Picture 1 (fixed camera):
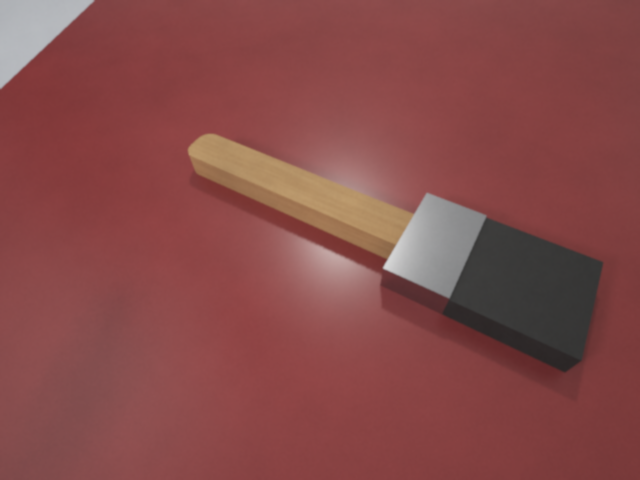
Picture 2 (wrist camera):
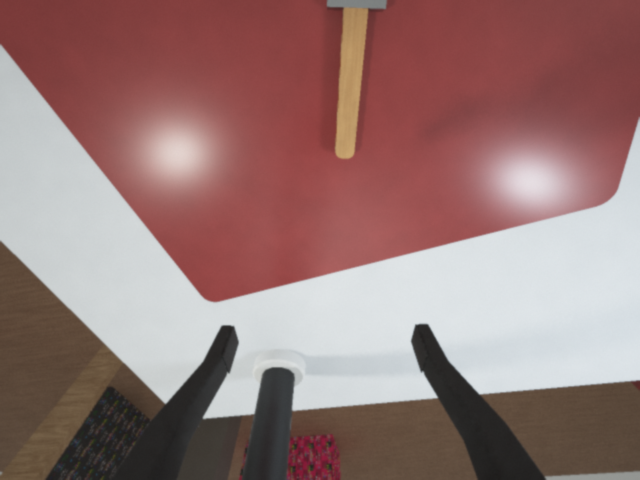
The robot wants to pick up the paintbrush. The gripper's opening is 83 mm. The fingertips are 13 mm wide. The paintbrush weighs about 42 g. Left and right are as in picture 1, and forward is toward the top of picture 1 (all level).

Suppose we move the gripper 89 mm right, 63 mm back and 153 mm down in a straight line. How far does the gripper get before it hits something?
All the way
